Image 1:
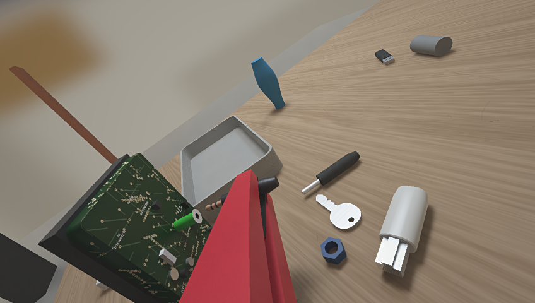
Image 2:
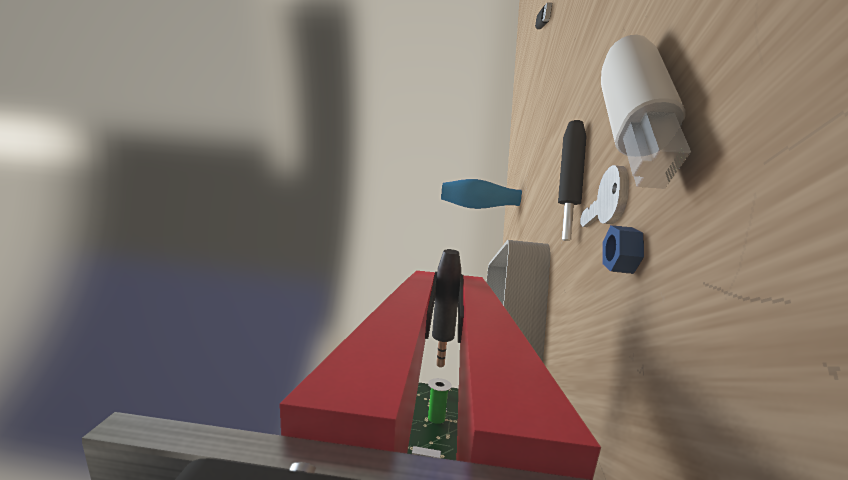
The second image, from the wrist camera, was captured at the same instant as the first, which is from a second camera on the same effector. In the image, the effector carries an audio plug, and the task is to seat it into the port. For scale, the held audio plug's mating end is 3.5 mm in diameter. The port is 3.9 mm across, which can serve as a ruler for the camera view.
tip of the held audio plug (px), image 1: (206, 208)
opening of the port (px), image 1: (197, 216)
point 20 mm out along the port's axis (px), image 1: (224, 202)
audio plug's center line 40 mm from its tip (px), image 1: (262, 187)
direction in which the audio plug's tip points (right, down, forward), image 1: [-0.88, 0.39, 0.26]
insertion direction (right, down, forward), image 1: [-0.87, 0.47, 0.13]
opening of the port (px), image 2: (439, 384)
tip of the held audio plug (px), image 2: (440, 365)
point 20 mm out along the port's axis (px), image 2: (444, 337)
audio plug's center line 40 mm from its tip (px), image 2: (449, 275)
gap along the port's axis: 7.3 mm
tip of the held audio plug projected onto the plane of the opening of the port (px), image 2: (438, 382)
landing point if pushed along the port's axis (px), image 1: (196, 213)

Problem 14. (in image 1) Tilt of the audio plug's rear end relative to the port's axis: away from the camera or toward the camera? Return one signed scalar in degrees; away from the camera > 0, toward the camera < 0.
-8

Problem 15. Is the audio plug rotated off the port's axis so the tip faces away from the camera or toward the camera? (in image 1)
away

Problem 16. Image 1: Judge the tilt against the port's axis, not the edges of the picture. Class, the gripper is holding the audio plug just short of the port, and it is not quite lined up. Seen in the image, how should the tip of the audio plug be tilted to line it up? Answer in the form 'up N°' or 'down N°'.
down 5°

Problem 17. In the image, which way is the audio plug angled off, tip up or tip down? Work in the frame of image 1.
Tip up
